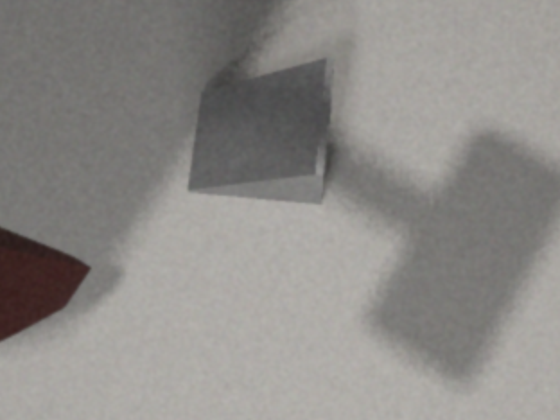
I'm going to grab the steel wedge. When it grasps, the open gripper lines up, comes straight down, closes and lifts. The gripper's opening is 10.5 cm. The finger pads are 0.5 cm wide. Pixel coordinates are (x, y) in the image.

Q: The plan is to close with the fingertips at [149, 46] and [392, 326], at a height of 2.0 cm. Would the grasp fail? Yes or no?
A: Yes
